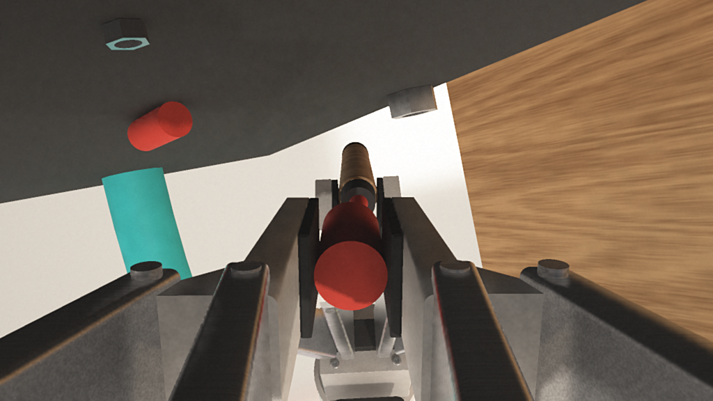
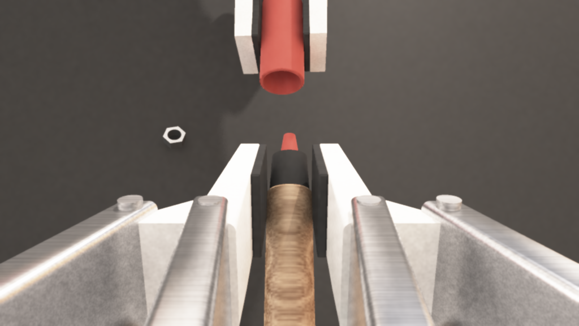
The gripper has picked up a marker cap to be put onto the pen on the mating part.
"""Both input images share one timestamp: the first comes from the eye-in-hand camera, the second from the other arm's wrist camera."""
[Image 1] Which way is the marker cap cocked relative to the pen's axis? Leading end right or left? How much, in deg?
0°

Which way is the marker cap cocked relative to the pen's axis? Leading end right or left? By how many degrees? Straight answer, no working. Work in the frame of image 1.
0°

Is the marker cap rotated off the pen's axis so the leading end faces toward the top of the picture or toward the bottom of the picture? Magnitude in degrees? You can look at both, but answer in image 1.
0°
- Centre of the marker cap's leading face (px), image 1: (350,228)
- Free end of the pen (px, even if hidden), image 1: (358,209)
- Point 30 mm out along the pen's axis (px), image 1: (360,236)
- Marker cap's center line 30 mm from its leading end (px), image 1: (350,264)
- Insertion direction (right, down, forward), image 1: [-0.01, -0.23, 0.97]
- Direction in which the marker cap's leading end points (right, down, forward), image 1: [-0.01, -0.23, 0.97]
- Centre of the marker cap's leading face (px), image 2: (281,82)
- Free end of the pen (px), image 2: (289,135)
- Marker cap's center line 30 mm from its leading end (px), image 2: (282,20)
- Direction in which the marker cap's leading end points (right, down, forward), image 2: [0.00, 0.91, -0.42]
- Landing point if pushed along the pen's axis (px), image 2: (281,135)
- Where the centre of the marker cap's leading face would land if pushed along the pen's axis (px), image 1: (350,209)

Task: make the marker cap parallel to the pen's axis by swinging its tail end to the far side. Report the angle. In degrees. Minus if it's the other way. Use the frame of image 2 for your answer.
0
